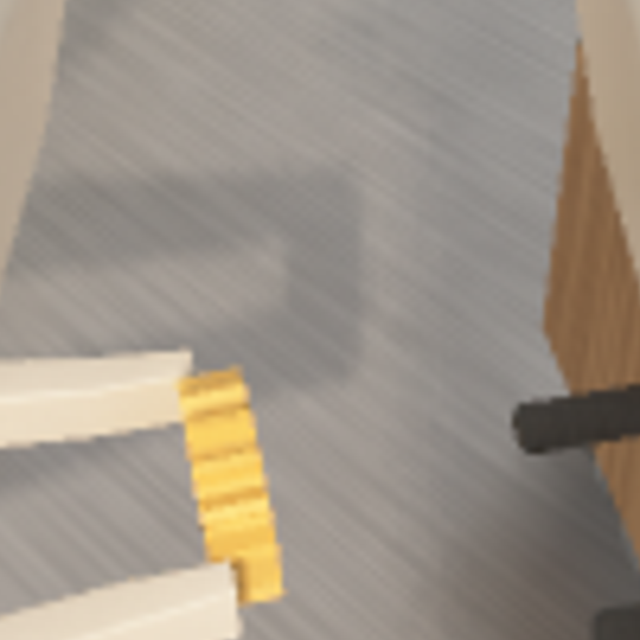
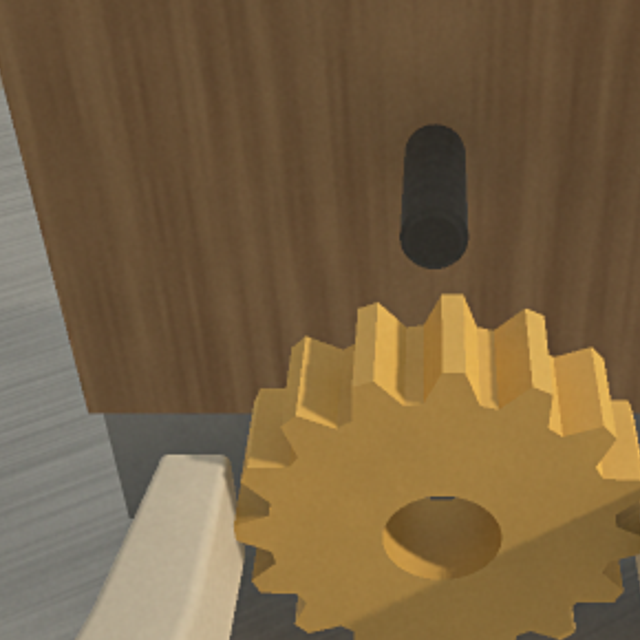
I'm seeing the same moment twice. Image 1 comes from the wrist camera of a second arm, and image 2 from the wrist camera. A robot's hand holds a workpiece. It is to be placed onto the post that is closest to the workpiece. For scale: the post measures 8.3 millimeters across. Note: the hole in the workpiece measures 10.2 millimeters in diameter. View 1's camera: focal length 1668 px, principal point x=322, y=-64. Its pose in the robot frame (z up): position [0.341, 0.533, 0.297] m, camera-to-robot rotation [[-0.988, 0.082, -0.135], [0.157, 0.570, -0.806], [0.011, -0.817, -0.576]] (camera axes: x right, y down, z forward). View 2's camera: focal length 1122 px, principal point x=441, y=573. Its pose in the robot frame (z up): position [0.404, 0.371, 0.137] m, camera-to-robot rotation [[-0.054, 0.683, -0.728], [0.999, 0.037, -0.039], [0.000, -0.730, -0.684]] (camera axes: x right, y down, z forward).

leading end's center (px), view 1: x=260, y=479
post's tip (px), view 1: x=518, y=430
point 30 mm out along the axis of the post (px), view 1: x=339, y=461
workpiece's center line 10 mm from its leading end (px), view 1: x=197, y=493
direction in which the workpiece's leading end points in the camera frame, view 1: [0.97, -0.18, 0.14]
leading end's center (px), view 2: x=441, y=459
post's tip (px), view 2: x=434, y=241
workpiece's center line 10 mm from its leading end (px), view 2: x=442, y=538
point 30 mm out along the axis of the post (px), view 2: x=432, y=381
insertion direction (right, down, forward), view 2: [0.00, -0.68, 0.73]
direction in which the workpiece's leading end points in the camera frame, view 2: [0.00, -0.74, 0.68]
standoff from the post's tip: 43.1 mm
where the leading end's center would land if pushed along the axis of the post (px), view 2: x=441, y=240
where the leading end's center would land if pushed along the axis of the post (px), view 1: x=520, y=434
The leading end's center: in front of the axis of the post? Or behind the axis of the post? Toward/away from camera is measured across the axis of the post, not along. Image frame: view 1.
in front
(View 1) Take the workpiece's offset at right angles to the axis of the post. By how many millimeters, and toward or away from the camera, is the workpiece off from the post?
0.7 mm toward the camera.
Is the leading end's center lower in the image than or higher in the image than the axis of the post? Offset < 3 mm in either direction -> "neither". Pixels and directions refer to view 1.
neither
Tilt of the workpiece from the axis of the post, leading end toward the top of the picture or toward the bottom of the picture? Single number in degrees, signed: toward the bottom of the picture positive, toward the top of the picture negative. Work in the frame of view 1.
-3
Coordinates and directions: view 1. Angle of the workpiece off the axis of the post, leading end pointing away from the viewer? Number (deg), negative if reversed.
-3
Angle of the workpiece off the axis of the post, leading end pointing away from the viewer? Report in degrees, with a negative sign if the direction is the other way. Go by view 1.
-3
